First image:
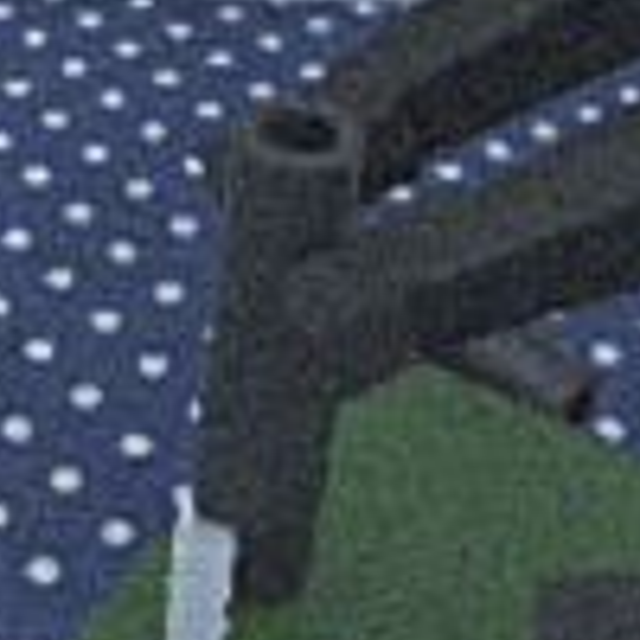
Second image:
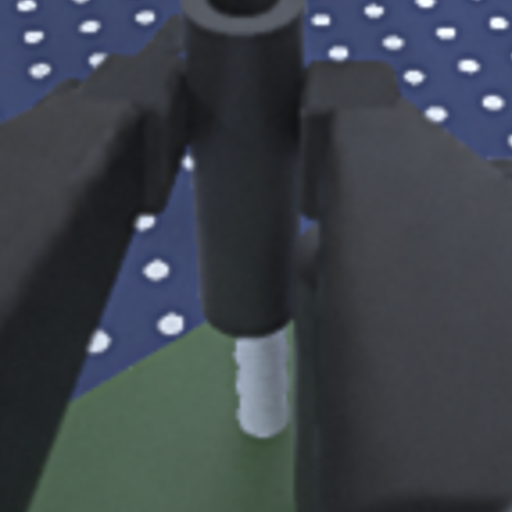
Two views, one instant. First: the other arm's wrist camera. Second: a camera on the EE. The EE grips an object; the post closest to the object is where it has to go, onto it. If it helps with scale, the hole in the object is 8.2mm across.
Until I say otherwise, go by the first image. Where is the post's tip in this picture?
(207, 510)
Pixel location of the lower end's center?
(245, 493)
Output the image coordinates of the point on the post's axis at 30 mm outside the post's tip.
(227, 319)
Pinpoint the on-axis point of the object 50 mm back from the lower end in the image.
(297, 141)
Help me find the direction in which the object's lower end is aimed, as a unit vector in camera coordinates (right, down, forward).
[-0.11, 0.69, 0.72]
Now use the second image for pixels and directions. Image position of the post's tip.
(259, 290)
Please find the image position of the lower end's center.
(250, 300)
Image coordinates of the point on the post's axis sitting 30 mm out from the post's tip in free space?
(254, 129)
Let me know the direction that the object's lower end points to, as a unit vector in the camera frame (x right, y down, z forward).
[-0.01, 0.78, 0.63]
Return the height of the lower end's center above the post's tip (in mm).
2.8 mm
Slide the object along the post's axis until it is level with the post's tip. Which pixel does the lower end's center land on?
(250, 314)
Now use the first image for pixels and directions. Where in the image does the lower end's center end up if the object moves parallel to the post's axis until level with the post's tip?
(243, 509)
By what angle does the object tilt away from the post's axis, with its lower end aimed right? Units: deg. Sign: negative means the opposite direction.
-1
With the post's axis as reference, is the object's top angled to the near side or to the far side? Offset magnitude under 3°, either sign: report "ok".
ok
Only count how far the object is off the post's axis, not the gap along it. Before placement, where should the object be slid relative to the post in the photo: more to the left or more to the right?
It should be slid more to the left.
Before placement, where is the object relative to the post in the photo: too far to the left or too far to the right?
It's too far to the right.
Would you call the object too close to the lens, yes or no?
No
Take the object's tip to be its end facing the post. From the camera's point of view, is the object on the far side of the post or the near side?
The far side
